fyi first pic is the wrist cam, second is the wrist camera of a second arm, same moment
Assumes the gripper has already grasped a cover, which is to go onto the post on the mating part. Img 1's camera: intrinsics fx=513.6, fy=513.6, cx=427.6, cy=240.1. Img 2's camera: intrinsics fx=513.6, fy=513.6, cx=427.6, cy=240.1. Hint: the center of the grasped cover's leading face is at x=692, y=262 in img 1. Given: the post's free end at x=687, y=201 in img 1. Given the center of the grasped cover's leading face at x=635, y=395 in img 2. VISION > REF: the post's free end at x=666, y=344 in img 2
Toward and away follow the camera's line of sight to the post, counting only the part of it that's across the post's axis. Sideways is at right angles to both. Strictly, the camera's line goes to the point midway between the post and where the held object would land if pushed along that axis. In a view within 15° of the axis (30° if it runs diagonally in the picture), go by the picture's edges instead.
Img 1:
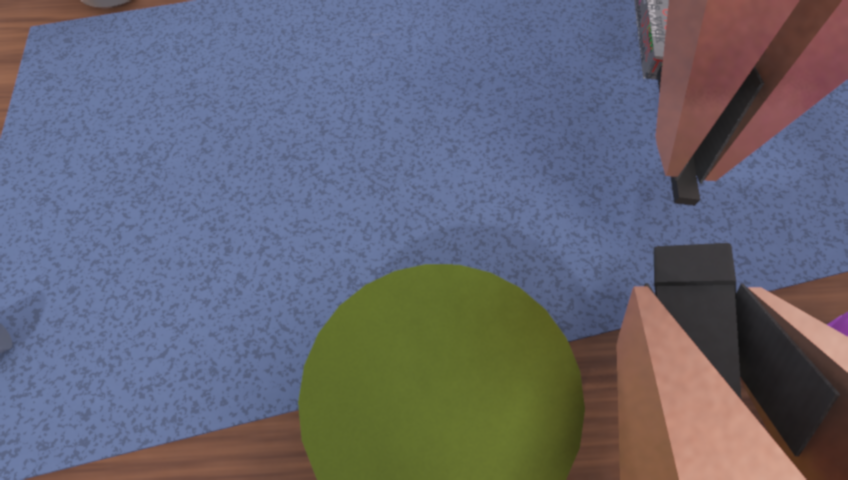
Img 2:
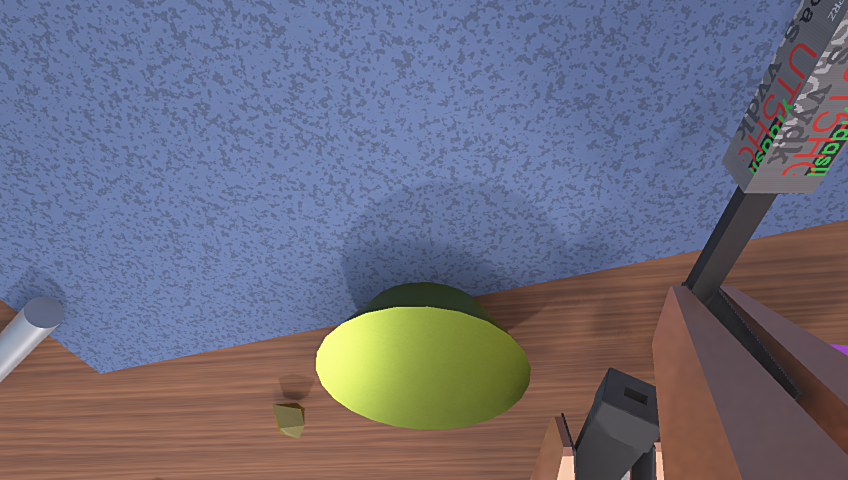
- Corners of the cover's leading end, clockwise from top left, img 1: x=653, y=245, x=731, y=241, x=730, y=278, x=657, y=280
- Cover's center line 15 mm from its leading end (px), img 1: x=696, y=314
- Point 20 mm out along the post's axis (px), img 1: x=697, y=268
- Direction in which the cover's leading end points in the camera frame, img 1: [0.26, -0.75, 0.61]
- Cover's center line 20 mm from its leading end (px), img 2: x=609, y=439
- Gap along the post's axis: 19.8 mm
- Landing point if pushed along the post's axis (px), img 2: x=660, y=353
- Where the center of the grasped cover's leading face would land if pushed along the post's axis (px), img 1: x=682, y=194
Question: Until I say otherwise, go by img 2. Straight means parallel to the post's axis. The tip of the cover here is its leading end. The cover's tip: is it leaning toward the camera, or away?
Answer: away
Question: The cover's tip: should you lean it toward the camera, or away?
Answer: toward
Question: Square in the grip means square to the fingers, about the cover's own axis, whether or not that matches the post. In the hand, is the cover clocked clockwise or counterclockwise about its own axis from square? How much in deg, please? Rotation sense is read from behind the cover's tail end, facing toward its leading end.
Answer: Counterclockwise, 24.3°
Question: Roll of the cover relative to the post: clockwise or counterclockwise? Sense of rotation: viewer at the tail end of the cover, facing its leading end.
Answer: Counterclockwise
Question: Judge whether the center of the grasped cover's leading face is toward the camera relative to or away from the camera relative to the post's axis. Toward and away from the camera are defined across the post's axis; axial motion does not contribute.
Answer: Toward
